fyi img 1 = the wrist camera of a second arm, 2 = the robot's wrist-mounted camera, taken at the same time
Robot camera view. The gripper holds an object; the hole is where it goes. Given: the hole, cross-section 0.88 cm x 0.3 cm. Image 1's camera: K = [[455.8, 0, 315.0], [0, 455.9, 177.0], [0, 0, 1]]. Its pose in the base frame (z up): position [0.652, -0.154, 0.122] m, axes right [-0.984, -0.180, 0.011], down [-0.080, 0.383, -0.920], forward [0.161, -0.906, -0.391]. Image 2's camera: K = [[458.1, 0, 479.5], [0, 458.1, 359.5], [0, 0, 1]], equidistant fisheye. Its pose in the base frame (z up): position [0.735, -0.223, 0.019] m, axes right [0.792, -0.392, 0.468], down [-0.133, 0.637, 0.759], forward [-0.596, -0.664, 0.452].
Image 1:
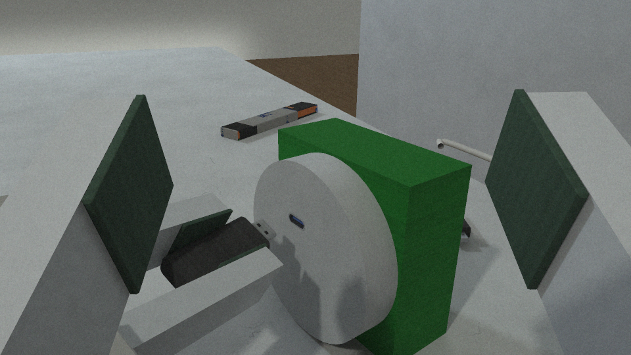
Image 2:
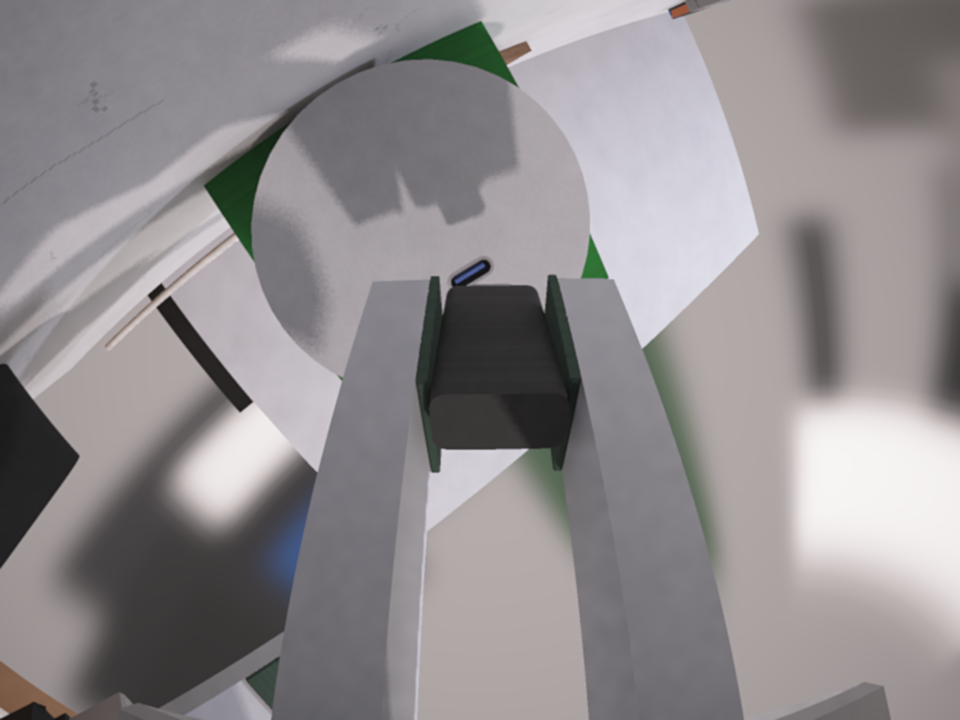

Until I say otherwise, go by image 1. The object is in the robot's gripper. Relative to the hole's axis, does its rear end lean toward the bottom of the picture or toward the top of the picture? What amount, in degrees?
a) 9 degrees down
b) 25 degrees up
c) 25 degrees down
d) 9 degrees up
a
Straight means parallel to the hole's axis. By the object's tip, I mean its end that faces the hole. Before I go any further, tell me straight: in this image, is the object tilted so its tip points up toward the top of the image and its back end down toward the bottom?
Yes
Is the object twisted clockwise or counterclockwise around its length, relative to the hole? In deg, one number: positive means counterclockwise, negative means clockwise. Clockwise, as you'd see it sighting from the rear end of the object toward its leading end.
-27
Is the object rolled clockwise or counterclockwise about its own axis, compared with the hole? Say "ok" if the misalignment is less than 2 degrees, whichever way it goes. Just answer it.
Clockwise
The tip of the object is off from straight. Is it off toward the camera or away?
away
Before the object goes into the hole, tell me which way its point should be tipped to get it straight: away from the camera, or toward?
Toward
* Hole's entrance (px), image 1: [296, 221]
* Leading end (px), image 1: [268, 227]
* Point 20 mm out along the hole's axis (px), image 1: [246, 238]
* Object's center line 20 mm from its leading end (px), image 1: [223, 253]
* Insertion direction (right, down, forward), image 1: [0.79, -0.23, 0.56]
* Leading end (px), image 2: [491, 289]
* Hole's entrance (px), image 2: [470, 274]
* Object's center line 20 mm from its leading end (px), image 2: [494, 344]
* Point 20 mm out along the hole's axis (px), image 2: [499, 301]
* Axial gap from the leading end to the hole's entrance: 11 mm
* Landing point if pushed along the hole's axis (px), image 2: [476, 276]
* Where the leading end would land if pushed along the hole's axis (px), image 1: [295, 218]
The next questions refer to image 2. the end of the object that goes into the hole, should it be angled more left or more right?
left
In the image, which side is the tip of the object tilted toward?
Right
